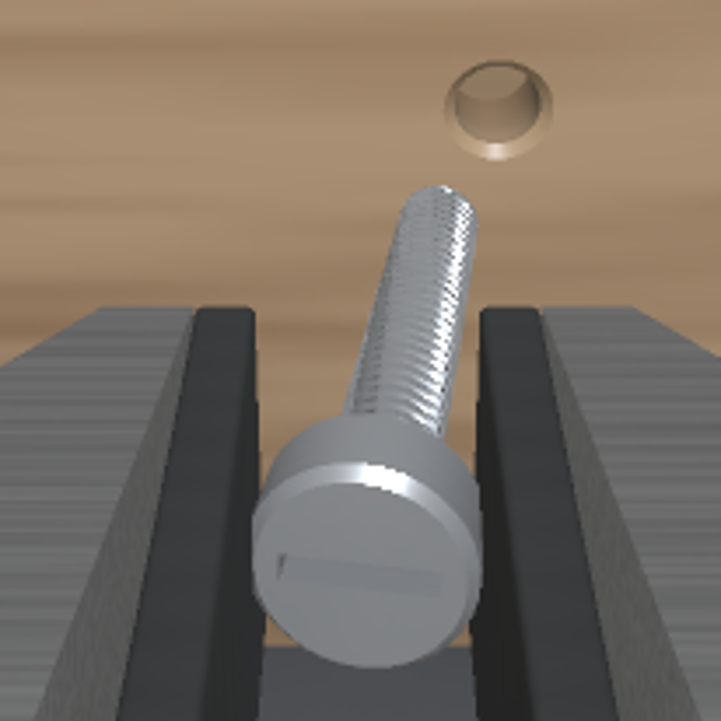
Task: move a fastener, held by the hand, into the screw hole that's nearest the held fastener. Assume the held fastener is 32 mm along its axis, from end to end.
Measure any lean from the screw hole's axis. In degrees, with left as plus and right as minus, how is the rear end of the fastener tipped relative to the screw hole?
+7.6°

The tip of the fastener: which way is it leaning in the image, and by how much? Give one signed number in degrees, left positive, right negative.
-7.6°

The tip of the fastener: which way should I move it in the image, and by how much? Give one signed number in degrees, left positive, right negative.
7.6°

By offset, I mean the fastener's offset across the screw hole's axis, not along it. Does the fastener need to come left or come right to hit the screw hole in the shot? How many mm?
Right, 4.9 mm

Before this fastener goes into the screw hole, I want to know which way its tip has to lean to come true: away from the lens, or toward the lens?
Toward the lens

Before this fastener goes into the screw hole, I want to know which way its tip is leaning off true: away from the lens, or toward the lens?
Away from the lens

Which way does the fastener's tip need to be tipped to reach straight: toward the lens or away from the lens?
Toward the lens, by 7.1°.
